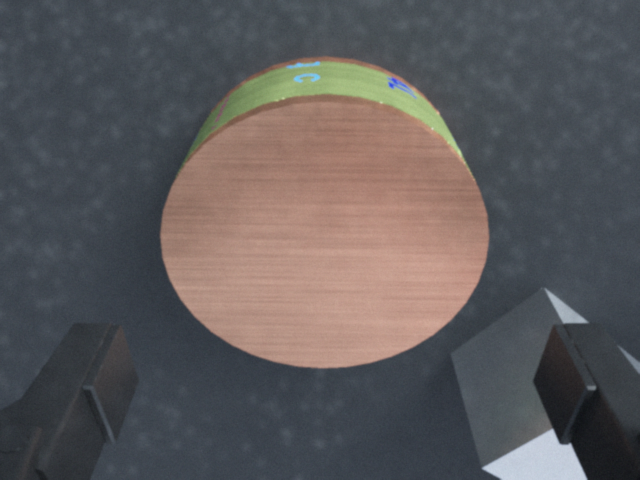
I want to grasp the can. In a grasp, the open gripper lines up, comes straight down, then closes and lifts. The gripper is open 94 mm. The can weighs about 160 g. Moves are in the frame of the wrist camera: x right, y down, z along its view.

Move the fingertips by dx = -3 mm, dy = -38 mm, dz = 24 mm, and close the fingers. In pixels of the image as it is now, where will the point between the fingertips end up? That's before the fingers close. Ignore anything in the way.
[322, 195]

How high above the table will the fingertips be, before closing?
19 mm

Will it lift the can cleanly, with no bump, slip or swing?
Yes.

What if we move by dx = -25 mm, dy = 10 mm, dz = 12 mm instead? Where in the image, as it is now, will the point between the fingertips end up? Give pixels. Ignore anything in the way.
[235, 383]

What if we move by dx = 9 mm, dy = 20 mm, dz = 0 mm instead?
[374, 438]

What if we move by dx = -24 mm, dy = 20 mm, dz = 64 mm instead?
[263, 370]

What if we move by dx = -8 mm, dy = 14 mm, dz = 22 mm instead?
[302, 386]

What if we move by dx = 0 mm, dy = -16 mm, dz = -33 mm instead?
[342, 300]

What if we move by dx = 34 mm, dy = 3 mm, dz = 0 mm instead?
[484, 367]

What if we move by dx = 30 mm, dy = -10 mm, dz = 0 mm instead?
[466, 309]

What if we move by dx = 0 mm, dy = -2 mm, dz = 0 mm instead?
[335, 345]
